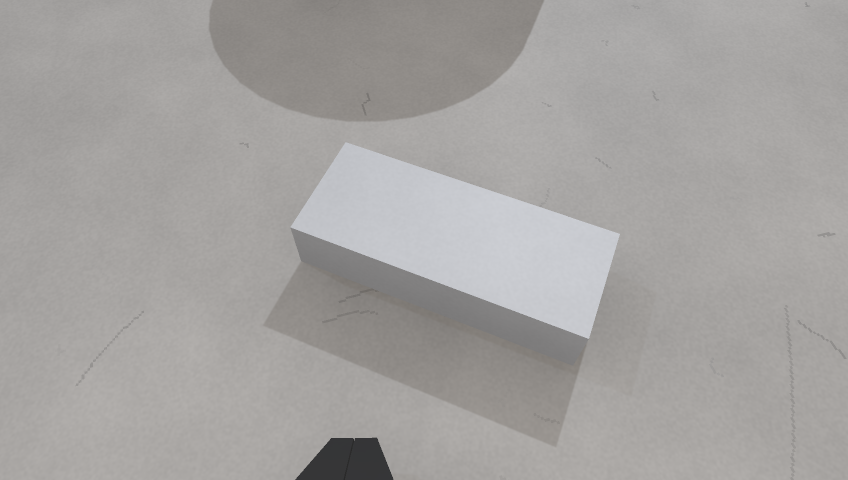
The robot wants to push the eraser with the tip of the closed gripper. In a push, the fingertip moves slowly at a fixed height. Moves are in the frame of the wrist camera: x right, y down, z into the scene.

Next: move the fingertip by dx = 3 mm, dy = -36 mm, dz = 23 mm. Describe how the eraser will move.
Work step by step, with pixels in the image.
The push goes from (355, 462) to (383, 240).
In the image, it goes mostly up.
The center of mass is at (453, 248).
The push's line passes left of the center of mass.
Pushing up, left of the center of mass, turns it clockwise.
Answer: It slides, and turns clockwise by about 20° (seen from above).

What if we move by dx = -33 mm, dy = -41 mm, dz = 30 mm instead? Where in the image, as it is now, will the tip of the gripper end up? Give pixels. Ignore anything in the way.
(213, 213)

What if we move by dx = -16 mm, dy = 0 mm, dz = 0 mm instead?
(254, 462)

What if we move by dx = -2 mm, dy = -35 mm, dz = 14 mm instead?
(352, 242)

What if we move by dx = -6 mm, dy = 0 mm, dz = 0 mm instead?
(316, 462)
